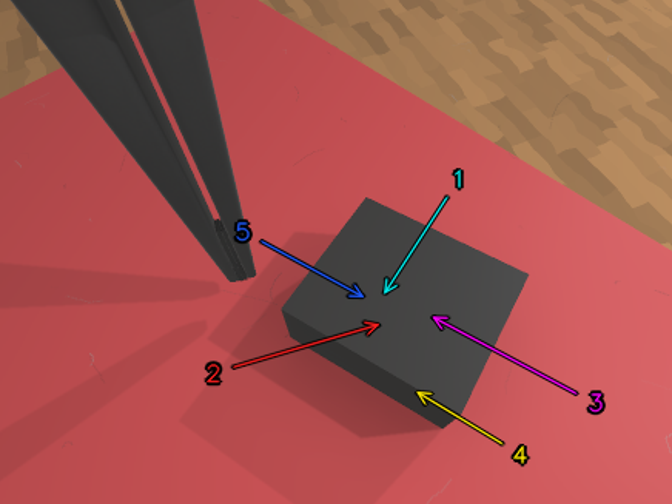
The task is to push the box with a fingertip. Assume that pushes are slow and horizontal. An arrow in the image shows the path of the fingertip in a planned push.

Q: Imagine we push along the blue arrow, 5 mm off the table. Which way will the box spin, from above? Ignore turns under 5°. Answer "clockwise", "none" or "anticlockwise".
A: none

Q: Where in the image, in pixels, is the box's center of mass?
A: (402, 307)

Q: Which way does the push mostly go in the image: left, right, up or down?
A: right

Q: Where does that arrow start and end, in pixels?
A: From (261, 241) to (362, 296)
